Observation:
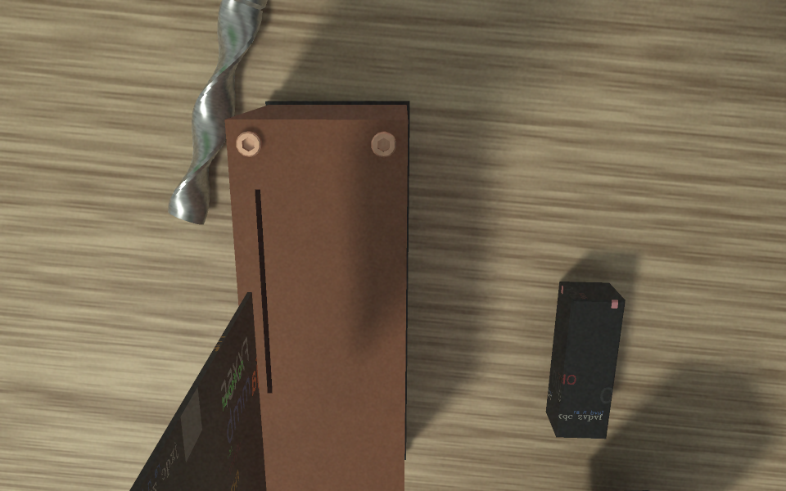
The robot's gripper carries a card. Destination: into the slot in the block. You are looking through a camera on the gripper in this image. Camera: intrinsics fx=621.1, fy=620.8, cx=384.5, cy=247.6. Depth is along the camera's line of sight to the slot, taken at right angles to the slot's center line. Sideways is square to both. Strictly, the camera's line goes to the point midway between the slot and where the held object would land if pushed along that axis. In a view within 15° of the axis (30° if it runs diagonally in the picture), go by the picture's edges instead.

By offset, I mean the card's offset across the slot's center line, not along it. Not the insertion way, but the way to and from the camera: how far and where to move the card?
9.3 mm closer to the camera
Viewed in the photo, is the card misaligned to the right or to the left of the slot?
Right
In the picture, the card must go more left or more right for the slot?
More left
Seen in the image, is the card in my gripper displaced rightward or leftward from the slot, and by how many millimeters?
Rightward, 10.6 mm
